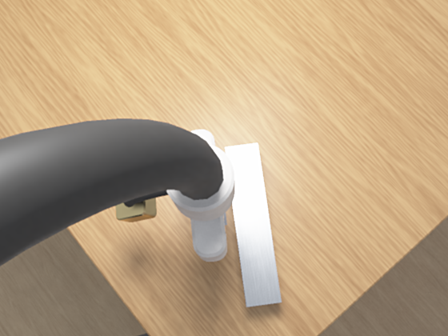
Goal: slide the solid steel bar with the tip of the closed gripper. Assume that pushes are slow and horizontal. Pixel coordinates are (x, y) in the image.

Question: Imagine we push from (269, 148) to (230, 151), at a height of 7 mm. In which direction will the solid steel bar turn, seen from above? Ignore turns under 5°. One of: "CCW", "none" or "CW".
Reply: CCW
